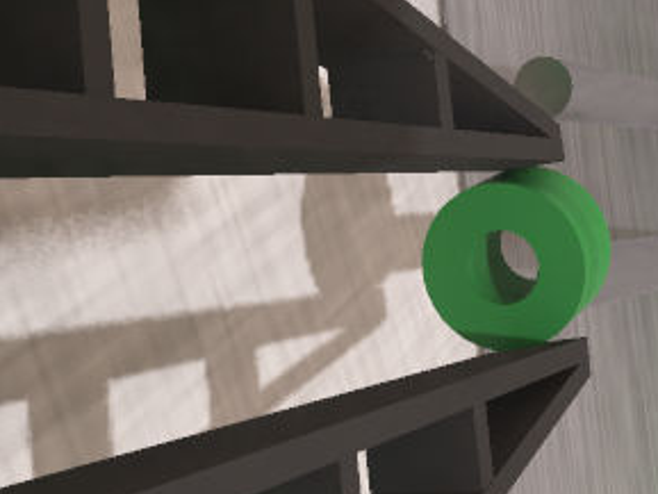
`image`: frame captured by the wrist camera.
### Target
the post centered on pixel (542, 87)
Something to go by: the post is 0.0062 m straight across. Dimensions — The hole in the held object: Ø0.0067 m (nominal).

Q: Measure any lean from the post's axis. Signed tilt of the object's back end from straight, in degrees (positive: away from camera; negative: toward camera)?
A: -5°

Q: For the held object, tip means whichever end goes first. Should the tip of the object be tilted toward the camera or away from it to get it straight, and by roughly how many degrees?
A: Toward the camera, 5°

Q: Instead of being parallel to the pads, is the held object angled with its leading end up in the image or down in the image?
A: up

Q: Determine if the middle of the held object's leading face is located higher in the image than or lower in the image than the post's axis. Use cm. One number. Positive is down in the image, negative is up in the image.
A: 1.5

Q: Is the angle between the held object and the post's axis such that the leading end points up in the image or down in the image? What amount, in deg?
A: up, 10°

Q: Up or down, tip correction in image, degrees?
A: Down 10°

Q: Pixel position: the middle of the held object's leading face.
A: (534, 244)

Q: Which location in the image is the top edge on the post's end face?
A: (543, 56)

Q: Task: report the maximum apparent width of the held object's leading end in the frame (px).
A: 161 px

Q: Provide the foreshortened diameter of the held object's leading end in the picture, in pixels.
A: 149 px

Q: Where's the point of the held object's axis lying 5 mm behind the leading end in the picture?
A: (516, 257)

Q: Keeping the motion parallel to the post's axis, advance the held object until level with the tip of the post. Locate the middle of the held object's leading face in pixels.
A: (546, 243)

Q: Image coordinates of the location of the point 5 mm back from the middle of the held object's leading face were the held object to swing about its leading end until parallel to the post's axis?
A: (512, 247)

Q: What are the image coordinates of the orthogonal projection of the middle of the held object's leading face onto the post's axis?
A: (530, 86)
